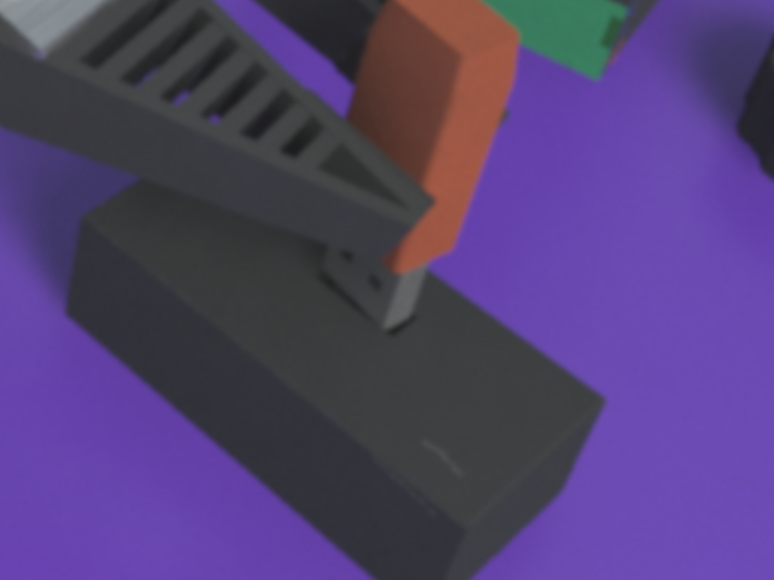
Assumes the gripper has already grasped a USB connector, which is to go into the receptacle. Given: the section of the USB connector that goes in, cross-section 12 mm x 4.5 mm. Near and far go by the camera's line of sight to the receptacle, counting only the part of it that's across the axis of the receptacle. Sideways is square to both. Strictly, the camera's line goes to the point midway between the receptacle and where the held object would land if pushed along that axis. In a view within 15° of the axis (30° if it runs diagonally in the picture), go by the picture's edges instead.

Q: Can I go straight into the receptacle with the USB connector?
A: No. Turn the USB connector 11° counterclockwise, as seen from its top. Then push it straight in.
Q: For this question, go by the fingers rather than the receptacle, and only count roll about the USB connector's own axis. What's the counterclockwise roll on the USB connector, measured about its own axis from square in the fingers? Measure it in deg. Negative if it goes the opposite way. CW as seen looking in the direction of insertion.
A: -20
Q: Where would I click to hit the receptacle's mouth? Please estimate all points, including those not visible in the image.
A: (365, 296)
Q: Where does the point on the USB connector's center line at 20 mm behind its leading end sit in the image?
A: (401, 179)
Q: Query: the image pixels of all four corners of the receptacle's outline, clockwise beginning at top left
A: (313, 276), (338, 257), (417, 317), (392, 337)
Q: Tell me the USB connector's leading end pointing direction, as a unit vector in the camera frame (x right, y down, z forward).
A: [-0.07, 0.75, 0.65]
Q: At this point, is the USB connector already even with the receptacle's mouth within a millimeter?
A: yes
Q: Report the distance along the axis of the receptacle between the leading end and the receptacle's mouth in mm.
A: 0.4 mm
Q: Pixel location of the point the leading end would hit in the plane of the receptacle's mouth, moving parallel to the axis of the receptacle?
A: (363, 294)
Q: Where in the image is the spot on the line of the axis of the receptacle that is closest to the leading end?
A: (365, 294)
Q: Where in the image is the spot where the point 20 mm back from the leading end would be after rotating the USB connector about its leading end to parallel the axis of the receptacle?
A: (402, 179)
